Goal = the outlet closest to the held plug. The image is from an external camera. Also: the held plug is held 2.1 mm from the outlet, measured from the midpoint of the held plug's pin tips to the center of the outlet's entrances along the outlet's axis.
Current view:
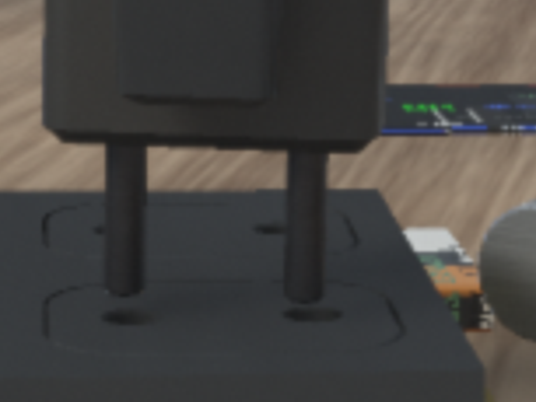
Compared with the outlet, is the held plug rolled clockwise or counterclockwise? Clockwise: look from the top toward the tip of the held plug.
clockwise
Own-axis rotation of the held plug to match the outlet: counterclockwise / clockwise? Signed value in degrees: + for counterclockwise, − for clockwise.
12
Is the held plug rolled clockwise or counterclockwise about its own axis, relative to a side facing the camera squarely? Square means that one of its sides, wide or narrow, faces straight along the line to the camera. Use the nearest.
clockwise
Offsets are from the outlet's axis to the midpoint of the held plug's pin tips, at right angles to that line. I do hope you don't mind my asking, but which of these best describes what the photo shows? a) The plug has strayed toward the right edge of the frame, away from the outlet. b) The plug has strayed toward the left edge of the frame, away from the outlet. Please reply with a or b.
b
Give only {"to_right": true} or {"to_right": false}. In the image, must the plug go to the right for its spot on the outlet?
{"to_right": true}
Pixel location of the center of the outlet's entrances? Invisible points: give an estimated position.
(222, 315)
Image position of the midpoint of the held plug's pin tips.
(214, 296)
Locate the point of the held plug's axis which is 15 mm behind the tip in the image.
(216, 156)
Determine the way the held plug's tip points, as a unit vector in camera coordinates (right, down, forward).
[-0.03, 0.99, 0.15]
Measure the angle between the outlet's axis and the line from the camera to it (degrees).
75
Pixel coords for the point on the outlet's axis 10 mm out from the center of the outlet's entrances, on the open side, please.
(224, 223)
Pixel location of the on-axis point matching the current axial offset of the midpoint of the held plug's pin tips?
(223, 296)
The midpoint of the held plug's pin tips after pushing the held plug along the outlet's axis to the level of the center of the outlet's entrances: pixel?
(214, 315)
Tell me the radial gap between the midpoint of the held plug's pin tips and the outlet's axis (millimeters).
0.9
